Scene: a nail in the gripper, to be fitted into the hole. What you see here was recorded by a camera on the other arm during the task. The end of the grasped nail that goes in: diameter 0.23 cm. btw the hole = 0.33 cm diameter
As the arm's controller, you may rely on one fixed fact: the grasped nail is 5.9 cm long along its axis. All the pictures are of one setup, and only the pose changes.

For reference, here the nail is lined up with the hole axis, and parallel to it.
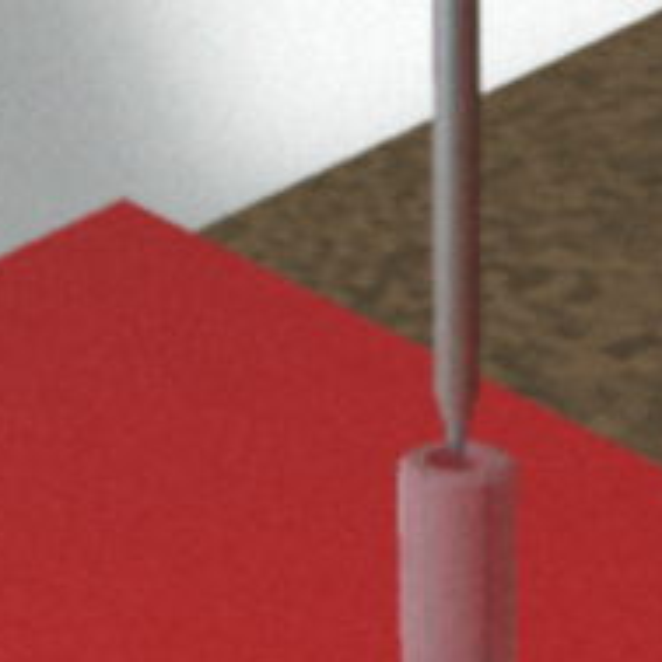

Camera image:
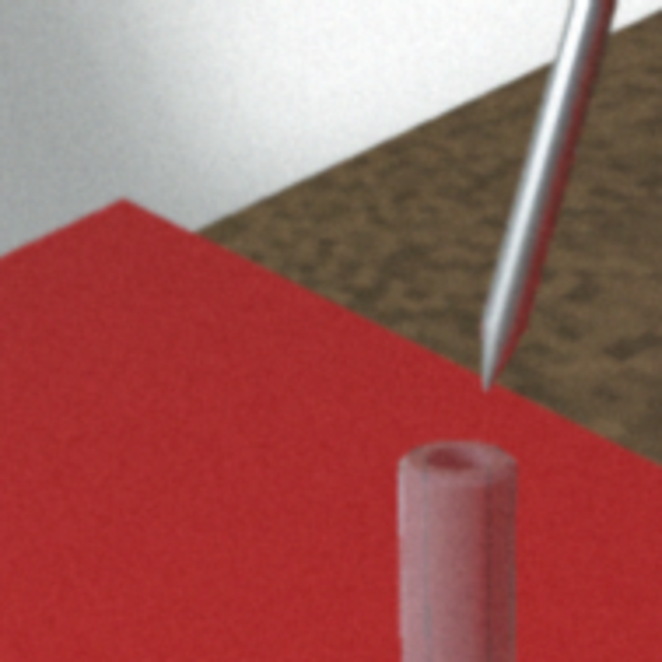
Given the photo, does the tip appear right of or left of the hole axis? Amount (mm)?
right, 1 mm
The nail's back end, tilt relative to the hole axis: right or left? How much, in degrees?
right, 15.3°
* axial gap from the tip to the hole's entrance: 3 mm

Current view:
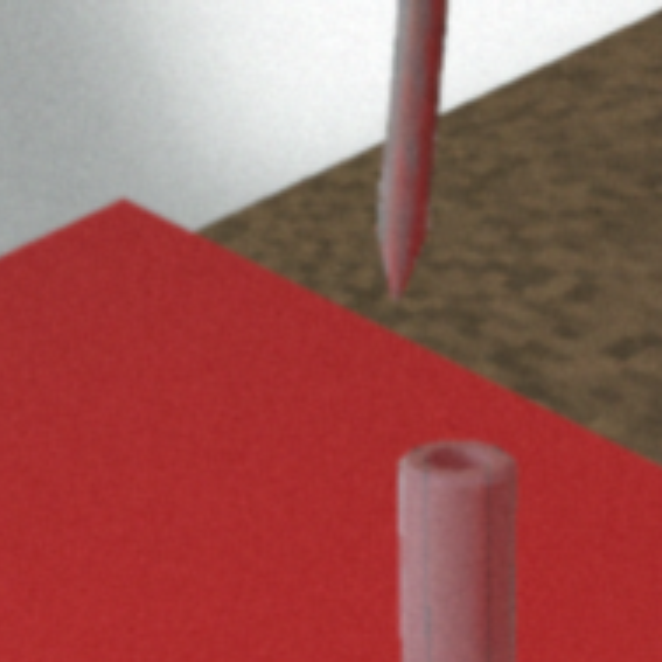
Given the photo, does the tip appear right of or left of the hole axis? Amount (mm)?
left, 3 mm
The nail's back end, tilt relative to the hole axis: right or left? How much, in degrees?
right, 5.8°
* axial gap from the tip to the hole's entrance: 10 mm

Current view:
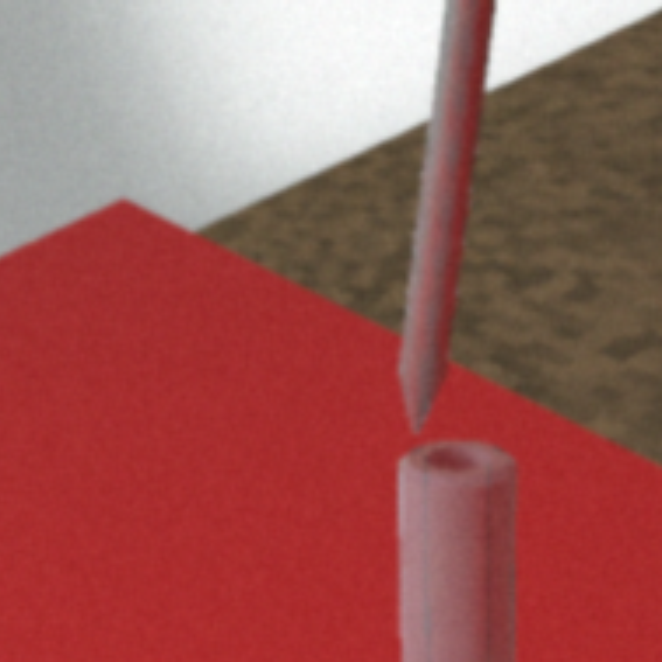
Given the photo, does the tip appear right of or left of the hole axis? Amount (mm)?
left, 2 mm
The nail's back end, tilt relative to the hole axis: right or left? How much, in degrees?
right, 6.9°
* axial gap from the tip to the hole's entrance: 2 mm

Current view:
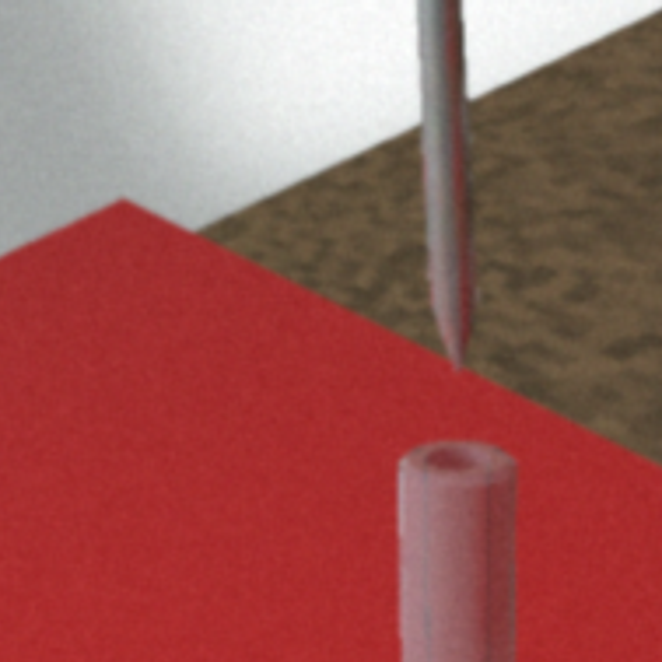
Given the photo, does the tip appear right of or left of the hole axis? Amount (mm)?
0 mm
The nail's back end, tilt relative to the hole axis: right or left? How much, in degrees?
left, 2.6°
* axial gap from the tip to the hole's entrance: 4 mm

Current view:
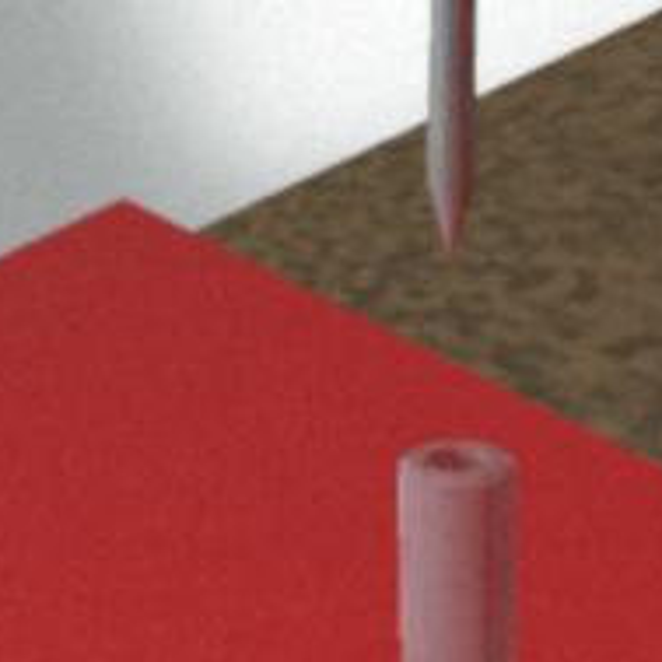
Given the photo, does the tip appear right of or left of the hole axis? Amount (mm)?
0 mm
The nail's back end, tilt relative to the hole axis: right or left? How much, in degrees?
right, 0.8°
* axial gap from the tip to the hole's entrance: 10 mm

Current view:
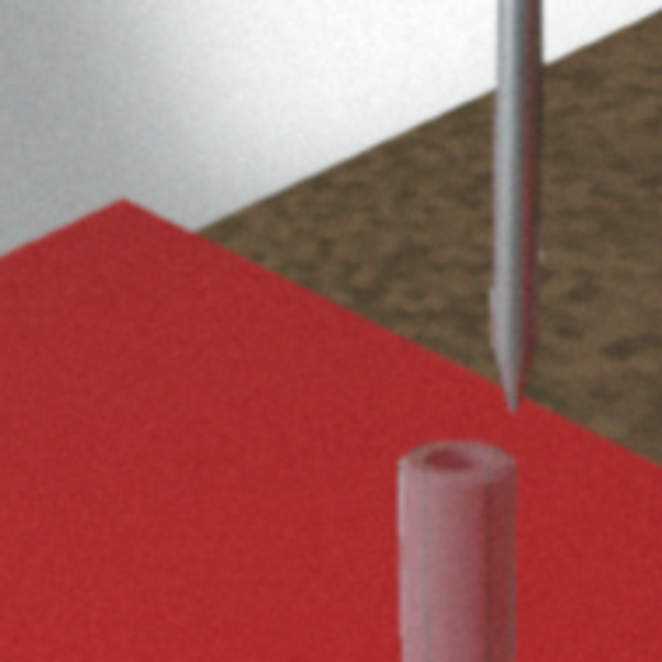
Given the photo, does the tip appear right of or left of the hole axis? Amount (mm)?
right, 3 mm
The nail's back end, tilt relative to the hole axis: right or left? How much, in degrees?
right, 0.3°
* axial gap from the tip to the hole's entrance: 2 mm

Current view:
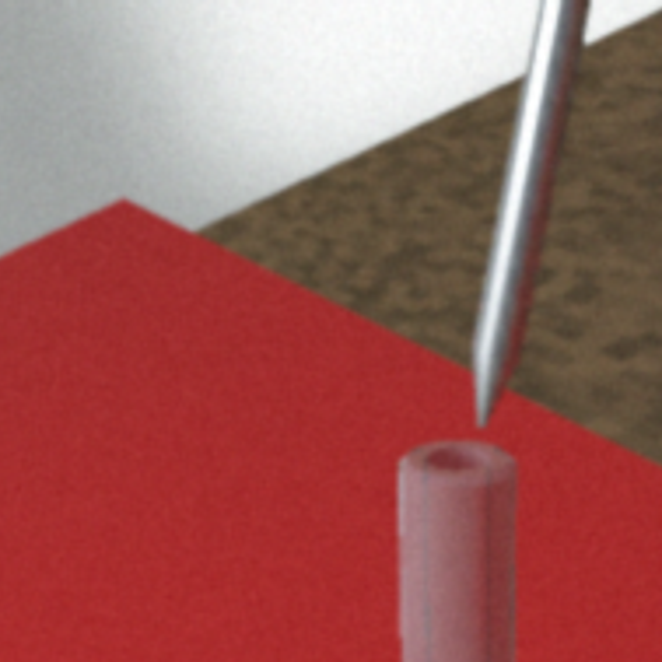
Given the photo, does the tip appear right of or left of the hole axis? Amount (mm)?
right, 1 mm
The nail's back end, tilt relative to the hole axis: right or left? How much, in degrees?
right, 11.1°
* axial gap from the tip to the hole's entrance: 5 mm
